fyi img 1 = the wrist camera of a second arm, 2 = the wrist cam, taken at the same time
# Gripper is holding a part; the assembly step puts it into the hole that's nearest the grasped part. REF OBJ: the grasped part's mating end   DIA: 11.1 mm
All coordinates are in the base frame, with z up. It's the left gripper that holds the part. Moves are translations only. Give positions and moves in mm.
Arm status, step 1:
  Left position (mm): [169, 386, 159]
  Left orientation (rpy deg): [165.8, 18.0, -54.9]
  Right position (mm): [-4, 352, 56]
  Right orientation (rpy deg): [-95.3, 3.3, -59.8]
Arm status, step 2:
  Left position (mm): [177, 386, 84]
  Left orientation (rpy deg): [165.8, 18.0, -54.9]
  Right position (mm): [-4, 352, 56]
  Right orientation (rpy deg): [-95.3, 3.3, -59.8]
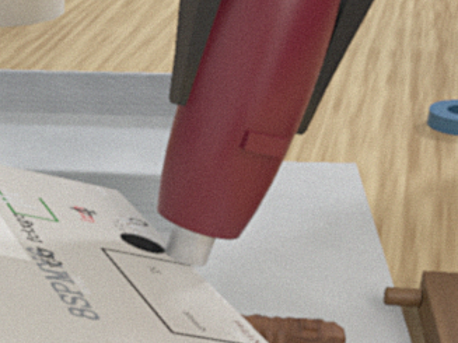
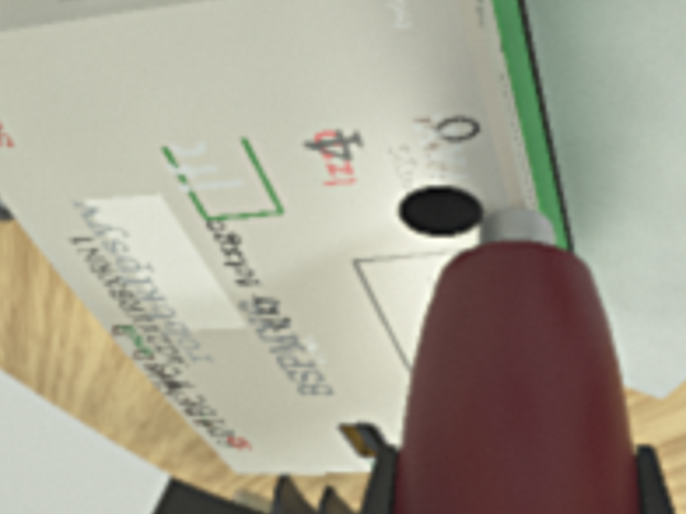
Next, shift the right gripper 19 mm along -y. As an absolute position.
[-4, 333, 56]
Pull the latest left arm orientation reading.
[165.8, 18.0, -54.9]
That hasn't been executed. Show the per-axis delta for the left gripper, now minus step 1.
[8, 0, -75]
